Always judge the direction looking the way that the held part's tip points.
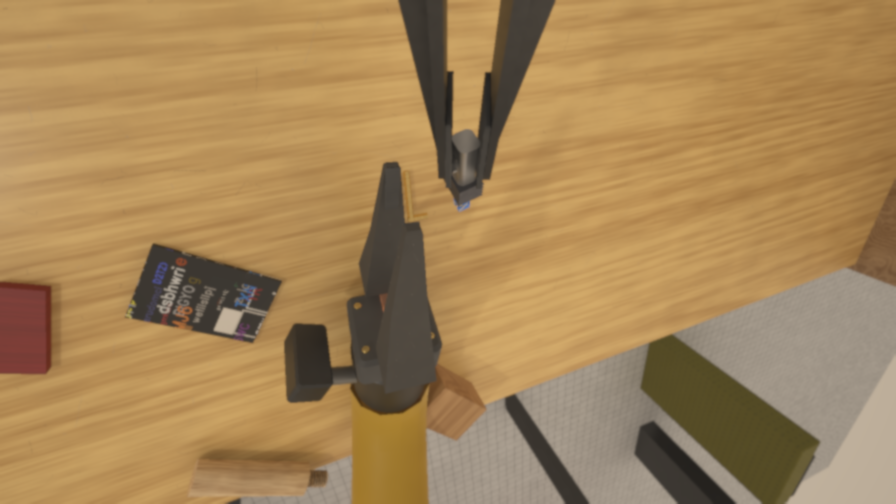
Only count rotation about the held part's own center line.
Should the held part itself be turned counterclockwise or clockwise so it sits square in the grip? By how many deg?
29° clockwise
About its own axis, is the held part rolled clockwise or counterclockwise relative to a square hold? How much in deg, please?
29° counterclockwise
